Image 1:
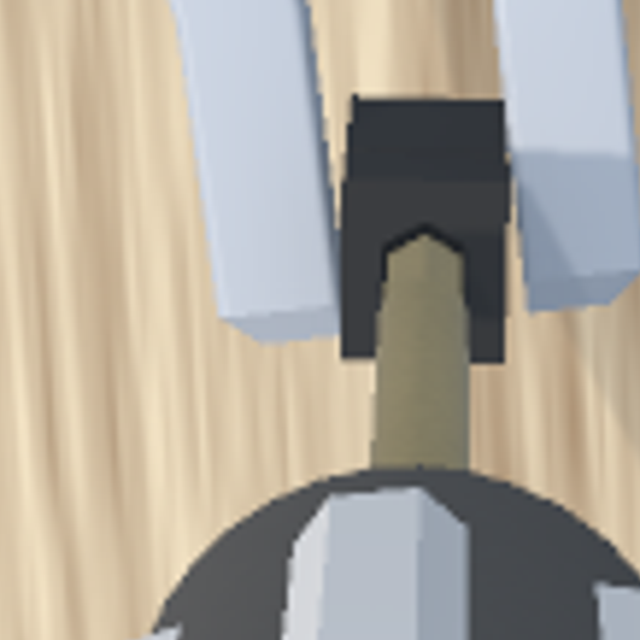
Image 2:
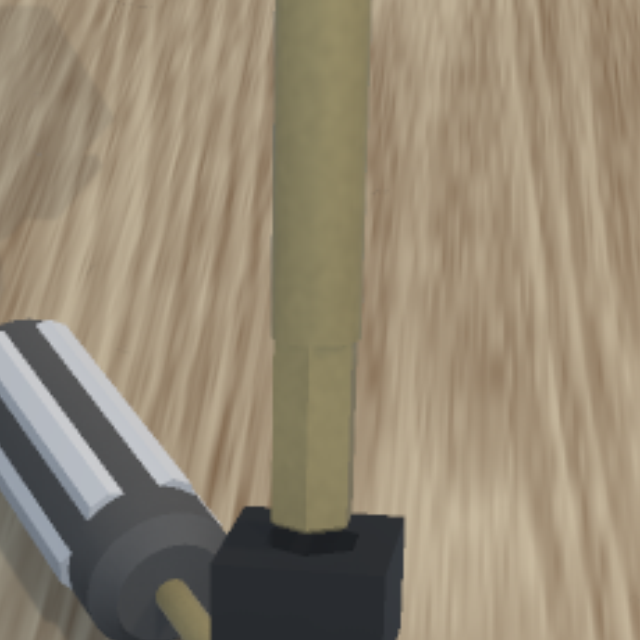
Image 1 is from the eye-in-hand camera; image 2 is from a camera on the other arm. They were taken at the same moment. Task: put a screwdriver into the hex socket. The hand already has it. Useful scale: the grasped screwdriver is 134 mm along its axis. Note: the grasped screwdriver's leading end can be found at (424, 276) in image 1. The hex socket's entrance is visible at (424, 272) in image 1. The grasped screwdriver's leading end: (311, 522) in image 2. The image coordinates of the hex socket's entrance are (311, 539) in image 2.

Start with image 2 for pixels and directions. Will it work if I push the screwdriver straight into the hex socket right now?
Yes. It's lined up and straight, so slide it straight in.
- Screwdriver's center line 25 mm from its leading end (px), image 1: (421, 399)
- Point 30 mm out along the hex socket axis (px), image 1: (421, 421)
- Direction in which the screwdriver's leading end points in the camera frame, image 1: [-0.02, -0.48, 0.88]
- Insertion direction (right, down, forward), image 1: [-0.02, -0.48, 0.88]
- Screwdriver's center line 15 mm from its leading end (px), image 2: (318, 237)
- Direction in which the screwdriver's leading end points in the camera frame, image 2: [-0.03, 0.91, 0.40]
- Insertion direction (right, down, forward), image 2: [-0.03, 0.91, 0.40]
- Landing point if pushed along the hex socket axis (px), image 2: (311, 539)
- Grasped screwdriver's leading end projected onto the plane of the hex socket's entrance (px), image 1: (424, 272)
